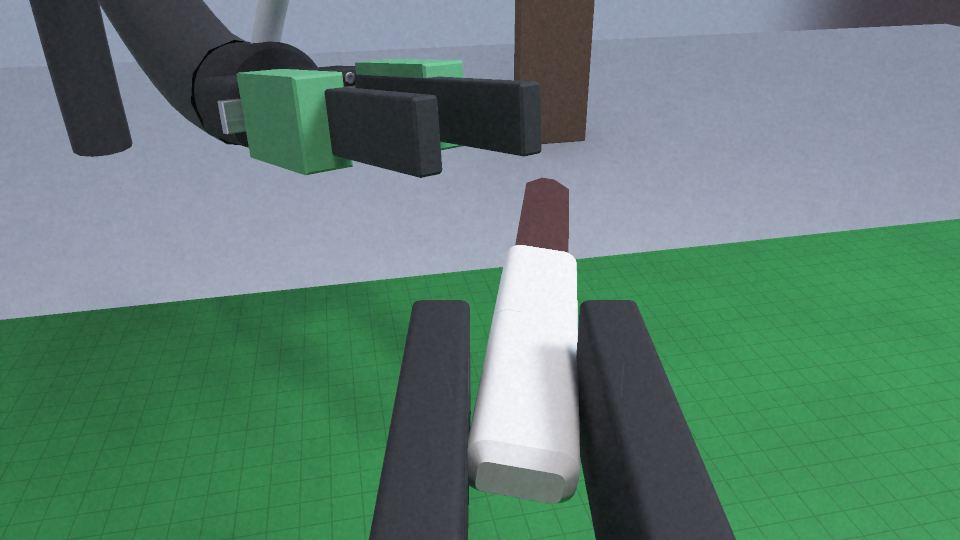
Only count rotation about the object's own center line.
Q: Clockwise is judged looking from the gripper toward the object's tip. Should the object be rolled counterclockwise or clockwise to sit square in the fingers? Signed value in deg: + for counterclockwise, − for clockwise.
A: 7

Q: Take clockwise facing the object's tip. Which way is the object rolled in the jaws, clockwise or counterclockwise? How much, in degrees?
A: 7° counterclockwise

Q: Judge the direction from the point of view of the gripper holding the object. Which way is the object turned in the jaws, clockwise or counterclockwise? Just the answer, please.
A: clockwise
